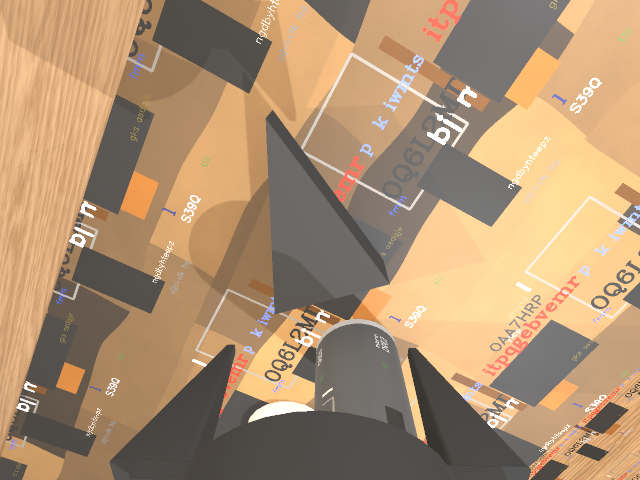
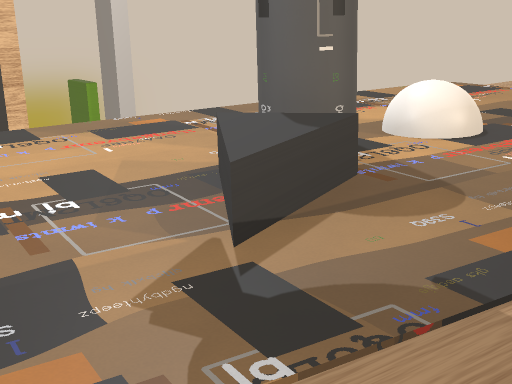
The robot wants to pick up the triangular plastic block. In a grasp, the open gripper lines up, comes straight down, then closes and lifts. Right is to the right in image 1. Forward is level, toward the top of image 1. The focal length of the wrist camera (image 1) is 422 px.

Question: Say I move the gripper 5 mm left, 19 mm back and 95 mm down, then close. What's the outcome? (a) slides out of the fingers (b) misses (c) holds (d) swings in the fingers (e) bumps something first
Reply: e

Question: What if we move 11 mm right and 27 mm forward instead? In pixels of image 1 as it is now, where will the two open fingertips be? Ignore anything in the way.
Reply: (261, 283) and (448, 286)

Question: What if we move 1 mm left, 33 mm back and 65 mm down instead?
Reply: (262, 318) and (379, 320)
